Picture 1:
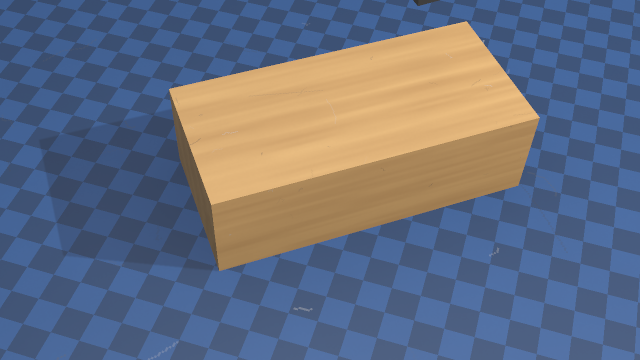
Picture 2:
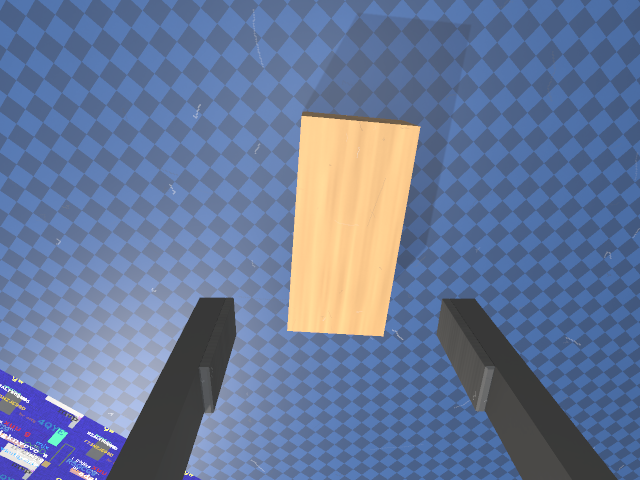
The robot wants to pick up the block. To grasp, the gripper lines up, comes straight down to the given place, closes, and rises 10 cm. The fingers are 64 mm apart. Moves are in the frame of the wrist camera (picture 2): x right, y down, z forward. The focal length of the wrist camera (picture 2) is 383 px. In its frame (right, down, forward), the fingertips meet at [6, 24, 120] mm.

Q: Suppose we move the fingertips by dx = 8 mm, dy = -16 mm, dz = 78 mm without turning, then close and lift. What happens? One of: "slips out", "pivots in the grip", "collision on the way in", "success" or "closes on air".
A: closes on air

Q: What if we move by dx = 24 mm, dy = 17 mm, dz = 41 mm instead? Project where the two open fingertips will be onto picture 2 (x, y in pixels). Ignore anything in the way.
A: [315, 337] and [466, 337]

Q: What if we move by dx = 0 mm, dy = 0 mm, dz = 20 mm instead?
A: [247, 305] and [422, 305]

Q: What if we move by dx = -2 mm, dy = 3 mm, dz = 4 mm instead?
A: [232, 322] and [430, 322]

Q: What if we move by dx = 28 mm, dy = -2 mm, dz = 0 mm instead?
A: [325, 310] and [527, 310]
